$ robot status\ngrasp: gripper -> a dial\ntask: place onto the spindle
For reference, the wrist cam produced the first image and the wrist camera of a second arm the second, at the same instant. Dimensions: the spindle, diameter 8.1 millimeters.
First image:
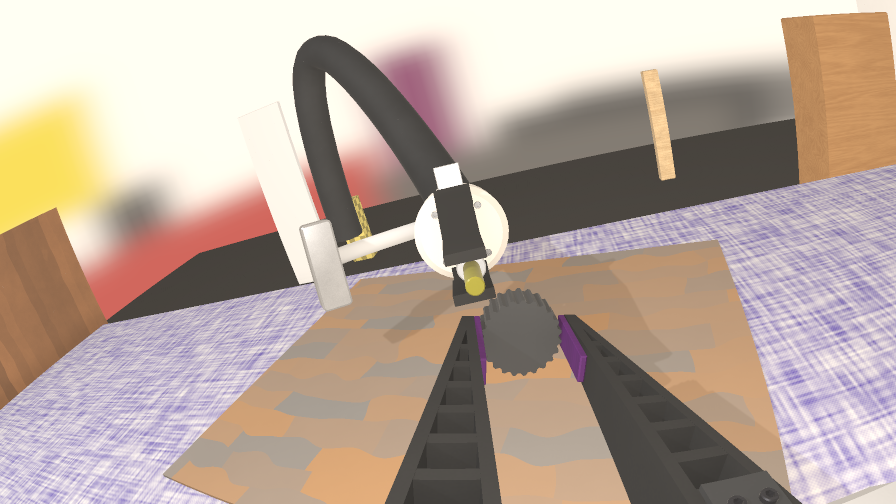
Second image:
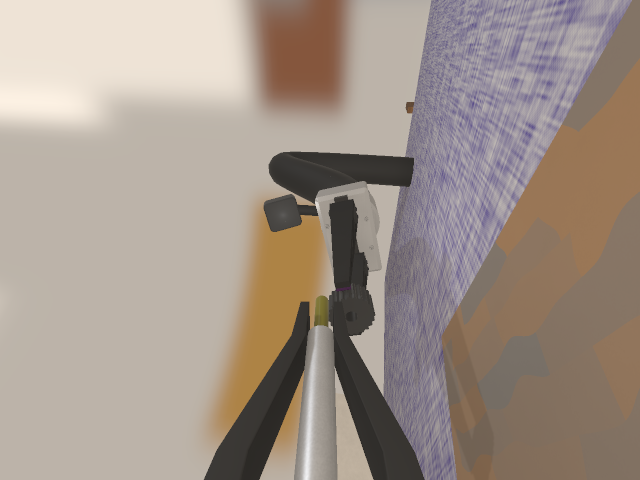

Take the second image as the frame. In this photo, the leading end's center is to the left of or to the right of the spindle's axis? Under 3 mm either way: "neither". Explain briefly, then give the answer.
Leading end at (351, 316), spindle at (322, 300)
Gap along the axis ≈ 0.9 mm
Pushed straight on, it lands at (351, 317)
Its miss has a component of 28.8 px to the right
Scale that way ≈ 1.54 px/mm
Offset = 28.8 / 1.54 = 18.7 mm
Answer: Right

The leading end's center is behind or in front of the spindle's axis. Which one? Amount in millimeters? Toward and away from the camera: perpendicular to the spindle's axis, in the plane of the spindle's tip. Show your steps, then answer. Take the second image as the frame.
The second image: leading end at (351, 316), spindle at (322, 300)
The first image: leading end at (516, 324), spindle at (475, 286)
Let g be the gap along the axis, d the offset away from the second image's camera, and s the offset to the right in the second image
s ≈ 18.7 mm
In the second image it looks -9.9 mm out along the axis: 0.56 g - 0.83 d + 0.07 s = -9.9
In the first image it looks 13.5 mm across the axis (right is positive): 1.0 d - 0.04 s = 13.5
Solving: g = 1.1 mm, d = 14.2 mm
Answer: Behind, 14.2 mm

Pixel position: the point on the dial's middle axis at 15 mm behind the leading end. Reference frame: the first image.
(521, 337)

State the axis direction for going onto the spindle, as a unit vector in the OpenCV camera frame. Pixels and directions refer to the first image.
[0.00, -0.19, 0.98]

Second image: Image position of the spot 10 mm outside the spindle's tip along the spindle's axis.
(322, 291)

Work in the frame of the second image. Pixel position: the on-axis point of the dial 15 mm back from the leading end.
(350, 302)

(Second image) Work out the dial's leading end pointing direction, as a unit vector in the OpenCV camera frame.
[-0.02, 0.42, -0.91]

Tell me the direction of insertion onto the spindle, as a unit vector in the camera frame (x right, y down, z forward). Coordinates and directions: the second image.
[-0.01, 0.39, -0.92]

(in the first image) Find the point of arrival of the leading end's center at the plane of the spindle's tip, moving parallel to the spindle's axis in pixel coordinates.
(516, 323)

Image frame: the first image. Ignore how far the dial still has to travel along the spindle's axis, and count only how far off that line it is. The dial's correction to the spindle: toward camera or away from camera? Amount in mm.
Toward camera, 20.6 mm.

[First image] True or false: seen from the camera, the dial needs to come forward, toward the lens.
True
